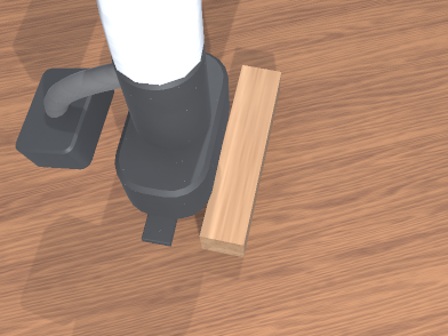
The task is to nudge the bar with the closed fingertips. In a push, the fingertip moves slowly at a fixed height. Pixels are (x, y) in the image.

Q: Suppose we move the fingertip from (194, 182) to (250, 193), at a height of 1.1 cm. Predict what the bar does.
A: It slides, and turns counterclockwise by about 25° (seen from above).
